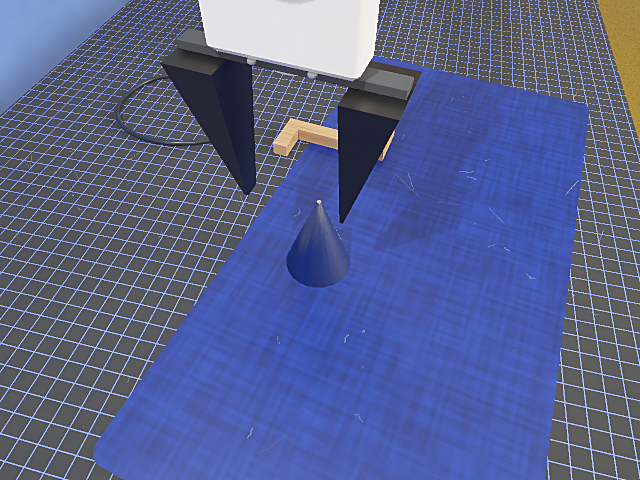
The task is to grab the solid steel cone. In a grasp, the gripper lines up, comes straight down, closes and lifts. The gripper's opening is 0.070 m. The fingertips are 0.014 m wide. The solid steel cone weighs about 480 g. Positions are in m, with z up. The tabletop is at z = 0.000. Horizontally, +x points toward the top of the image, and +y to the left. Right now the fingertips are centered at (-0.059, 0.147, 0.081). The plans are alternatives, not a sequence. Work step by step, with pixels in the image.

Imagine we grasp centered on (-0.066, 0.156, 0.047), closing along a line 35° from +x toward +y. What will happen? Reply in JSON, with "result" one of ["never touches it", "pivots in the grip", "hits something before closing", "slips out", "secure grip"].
Open fingertips: (261, 213) and (311, 273)
Their height above the table: 0.047 m
Way in: clear.
Between the pads: nothing. They close 0.013 m to the side of it.
Answer: {"result": "never touches it"}

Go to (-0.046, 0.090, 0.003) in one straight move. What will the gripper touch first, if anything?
Path of the gripper's tip: (296, 203) to (365, 256)
Height above the table: 0.081 m to 0.003 m
After 0.062 m, a finger hits the solid steel cone at (300, 231).
Answer: The solid steel cone
